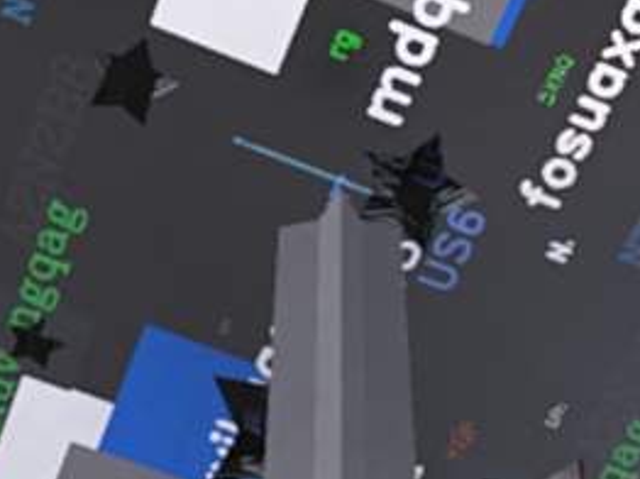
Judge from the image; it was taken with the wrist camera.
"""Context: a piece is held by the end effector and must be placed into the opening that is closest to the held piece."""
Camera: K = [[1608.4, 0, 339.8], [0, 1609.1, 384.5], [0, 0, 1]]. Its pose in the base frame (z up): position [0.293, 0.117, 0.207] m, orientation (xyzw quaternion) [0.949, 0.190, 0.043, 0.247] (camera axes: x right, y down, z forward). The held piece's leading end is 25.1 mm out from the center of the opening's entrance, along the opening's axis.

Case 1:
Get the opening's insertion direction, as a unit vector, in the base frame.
[0.00, 0.00, -1.00]

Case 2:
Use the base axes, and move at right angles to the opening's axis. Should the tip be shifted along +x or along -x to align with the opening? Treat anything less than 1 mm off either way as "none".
+x

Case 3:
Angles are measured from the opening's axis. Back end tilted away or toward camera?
away

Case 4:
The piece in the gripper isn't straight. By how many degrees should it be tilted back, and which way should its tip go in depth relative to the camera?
6.8°, tip away from the camera

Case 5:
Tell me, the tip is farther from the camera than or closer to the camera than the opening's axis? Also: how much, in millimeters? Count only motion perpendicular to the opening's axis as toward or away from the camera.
5 mm closer

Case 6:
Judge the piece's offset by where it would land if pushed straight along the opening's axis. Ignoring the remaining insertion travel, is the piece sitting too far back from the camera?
No.

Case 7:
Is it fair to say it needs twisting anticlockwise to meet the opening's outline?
No

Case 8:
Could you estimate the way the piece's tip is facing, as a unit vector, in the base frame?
[-0.06, 0.10, -0.99]

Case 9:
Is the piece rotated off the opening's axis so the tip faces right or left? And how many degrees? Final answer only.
0.5° left

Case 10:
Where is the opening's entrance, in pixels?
[411, 192]

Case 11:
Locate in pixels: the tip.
[340, 244]

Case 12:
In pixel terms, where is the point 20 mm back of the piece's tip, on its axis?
[340, 362]

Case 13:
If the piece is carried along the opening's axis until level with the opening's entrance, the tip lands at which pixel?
[342, 152]
